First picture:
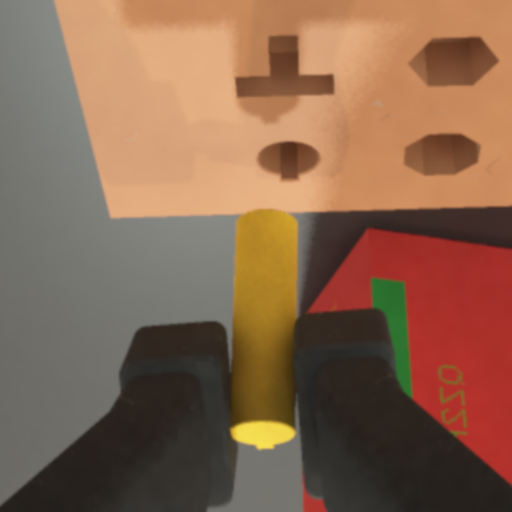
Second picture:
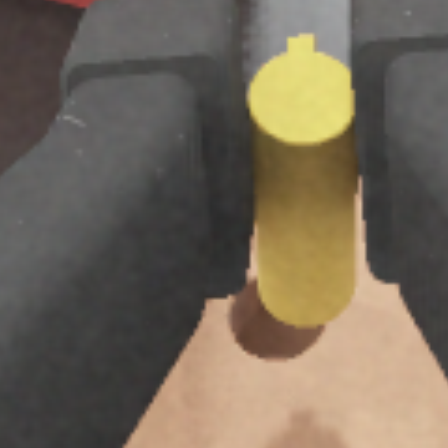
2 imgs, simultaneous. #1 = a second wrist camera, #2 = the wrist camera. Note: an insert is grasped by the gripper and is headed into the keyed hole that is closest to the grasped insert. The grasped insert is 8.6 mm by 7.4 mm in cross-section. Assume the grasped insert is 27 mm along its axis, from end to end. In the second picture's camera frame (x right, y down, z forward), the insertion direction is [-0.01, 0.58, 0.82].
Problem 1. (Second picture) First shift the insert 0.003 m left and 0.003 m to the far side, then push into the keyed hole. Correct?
No. Tilt the insert's rear end 2° left, pivoting on its tip. Twist it 2° clockwise, as seen from its rear end. Then make that move, and push it straight in.
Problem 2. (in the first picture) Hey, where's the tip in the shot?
(266, 223)
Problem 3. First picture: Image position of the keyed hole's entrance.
(288, 159)
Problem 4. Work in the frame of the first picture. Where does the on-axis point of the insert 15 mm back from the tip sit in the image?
(264, 337)
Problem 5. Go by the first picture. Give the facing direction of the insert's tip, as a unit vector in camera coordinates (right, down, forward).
[-0.01, -0.89, 0.46]
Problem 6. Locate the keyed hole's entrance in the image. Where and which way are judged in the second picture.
(277, 314)
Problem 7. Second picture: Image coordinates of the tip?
(306, 283)
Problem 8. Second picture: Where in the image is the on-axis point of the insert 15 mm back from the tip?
(305, 184)
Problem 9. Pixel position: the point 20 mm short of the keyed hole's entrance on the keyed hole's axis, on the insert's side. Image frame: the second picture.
(263, 196)
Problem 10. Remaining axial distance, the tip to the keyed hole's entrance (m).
0.011 m
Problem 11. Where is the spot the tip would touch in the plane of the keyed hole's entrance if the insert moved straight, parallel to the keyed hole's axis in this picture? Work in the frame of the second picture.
(312, 342)
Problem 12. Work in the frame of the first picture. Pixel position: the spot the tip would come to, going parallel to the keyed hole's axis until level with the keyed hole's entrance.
(265, 148)
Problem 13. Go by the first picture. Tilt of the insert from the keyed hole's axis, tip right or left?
Right
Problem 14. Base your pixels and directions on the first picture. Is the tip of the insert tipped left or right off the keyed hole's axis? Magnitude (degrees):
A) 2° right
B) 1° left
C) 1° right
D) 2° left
A
